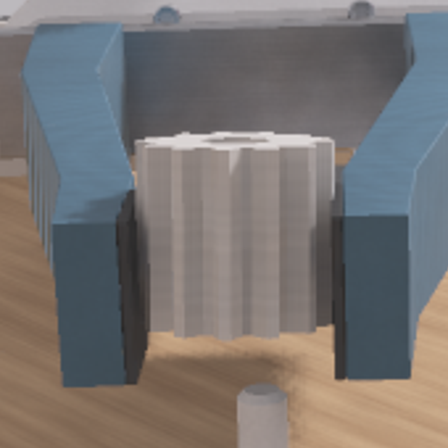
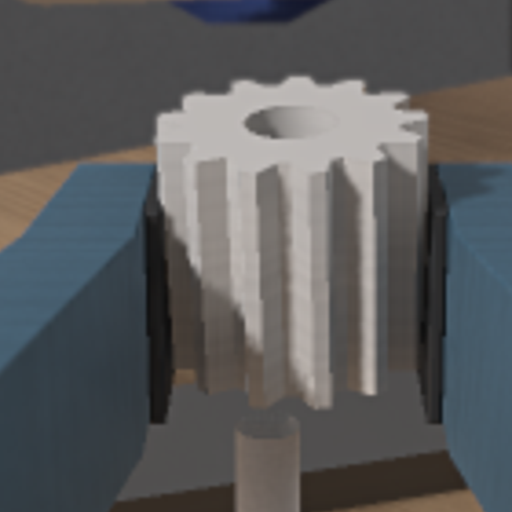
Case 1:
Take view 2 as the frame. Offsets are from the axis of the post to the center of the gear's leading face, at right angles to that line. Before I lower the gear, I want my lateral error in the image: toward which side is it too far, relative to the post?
The right.
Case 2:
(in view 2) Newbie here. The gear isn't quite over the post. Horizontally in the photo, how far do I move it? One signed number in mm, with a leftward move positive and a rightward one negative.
+2.7 mm
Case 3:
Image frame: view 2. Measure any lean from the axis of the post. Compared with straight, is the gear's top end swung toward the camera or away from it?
The top end is swung toward the camera.
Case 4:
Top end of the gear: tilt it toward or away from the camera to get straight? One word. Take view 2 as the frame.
away
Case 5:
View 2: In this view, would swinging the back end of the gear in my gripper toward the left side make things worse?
Yes
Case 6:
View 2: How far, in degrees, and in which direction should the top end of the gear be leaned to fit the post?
1.6° to the right
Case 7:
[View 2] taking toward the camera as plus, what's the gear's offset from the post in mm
+2.0 mm
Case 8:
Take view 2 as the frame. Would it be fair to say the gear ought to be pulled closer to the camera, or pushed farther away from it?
pushed
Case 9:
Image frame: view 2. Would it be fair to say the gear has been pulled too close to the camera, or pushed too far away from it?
pulled
